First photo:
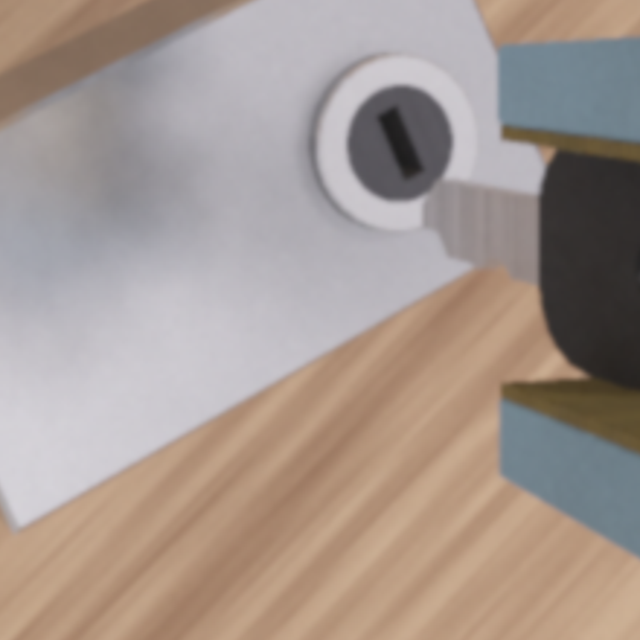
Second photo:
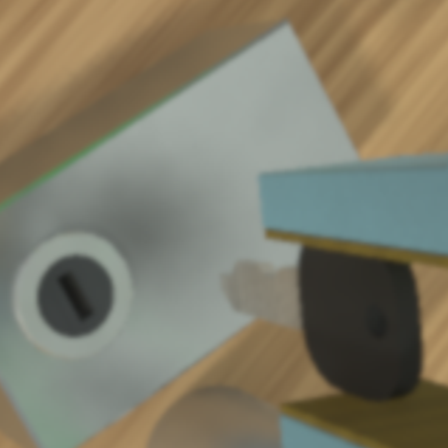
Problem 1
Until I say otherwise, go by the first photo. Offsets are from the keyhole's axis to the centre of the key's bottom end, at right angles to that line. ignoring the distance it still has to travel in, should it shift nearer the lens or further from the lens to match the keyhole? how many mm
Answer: further from the lens, 10.8 mm
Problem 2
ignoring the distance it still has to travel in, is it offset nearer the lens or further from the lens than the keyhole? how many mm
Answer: nearer the lens, 10.8 mm
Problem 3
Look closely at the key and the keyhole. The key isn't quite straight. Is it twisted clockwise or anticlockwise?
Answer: clockwise
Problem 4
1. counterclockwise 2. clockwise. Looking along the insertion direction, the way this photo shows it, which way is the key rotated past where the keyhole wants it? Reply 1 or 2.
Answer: 2
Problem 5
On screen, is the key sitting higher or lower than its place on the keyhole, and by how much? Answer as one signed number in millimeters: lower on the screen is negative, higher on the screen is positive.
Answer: -6.8 mm
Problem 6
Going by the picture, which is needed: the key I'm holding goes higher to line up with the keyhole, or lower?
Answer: higher
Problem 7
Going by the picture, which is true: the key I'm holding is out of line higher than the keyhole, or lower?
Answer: lower
